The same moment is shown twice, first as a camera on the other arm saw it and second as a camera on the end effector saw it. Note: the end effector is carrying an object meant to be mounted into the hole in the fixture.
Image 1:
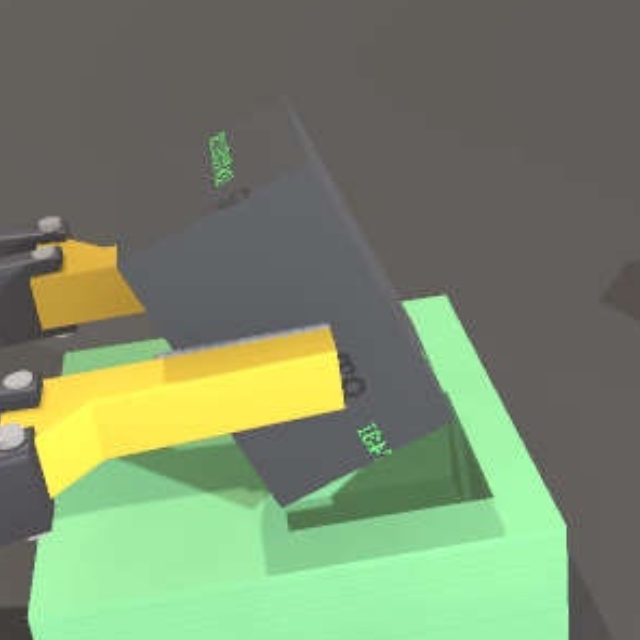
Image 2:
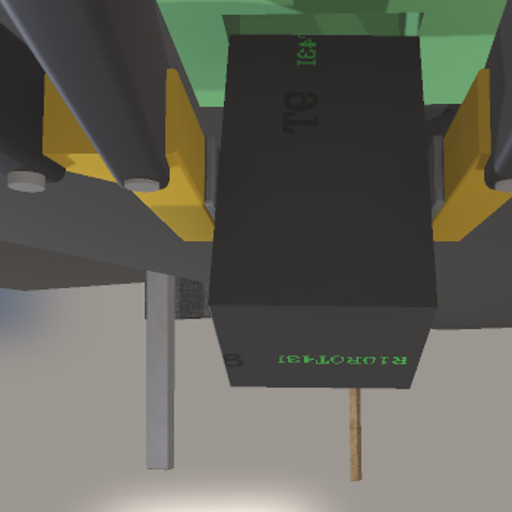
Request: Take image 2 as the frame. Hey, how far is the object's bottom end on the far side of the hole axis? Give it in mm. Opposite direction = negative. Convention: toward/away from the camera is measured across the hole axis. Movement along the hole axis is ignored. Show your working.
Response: Image 2: tip at (322, 100), hole at (321, 56)
Image 1: tip at (352, 411), hole at (374, 455)
Let g be the gap along the axis, d the offset away from image 2's camera, and s the offset to the right in image 2
s ≈ 0.2 mm
In image 2 it looks 8.5 mm out along the axis: 0.92 g + 0.4 d = 8.5
In image 1 it looks -3.4 mm across the axis (right is positive): 0.99 d - 0.14 s = -3.4
Solving: g = 10.7 mm, d = -3.4 mm
=> -3.4
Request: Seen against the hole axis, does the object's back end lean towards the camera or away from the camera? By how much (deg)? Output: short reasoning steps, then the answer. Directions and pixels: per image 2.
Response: If it were straight, the object would be seen about 70° from end-on
It's seen about 48° from end-on
Its back end leans 70 - 48 = 22° towards the camera, so its tip points away from the camera
=> towards, 22 degrees
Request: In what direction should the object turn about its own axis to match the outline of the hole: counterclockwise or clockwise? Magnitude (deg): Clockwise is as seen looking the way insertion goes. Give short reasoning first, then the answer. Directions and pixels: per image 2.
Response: Across its tip, its midline runs from (237, 99) to (408, 101)
Matched to the hole, that would run from (237, 99) to (408, 101)
So it's rolled about 0°
=> 0 degrees
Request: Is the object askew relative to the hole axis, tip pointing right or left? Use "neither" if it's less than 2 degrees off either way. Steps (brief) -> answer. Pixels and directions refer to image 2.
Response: Tip at (322, 100)
50 mm back along its center line: (321, 319)
If it were straight, that would be at (326, 343)
The difference has a component of 4.0 px left
At about 5.29 px/mm, that's 4.0 / 5.29 = 0.8 mm
Its back end leans asin(0.8 / 50) = 1° that way, so its tip points right
=> neither
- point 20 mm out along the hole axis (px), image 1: (365, 367)
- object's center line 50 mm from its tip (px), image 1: (224, 204)
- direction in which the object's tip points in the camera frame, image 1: [0.46, 0.78, 0.42]
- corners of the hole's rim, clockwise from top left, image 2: (221, 14), (424, 12), (400, 89), (240, 91)
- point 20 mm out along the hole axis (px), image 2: (322, 149)
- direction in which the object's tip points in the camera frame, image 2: [0.01, -0.90, 0.43]
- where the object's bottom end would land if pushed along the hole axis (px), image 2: (322, 49)
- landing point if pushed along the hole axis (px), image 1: (357, 457)
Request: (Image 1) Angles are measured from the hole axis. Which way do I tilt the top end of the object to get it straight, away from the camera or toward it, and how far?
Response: Away from the camera, 4 degrees
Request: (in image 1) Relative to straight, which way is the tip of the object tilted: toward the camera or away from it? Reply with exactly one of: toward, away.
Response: away
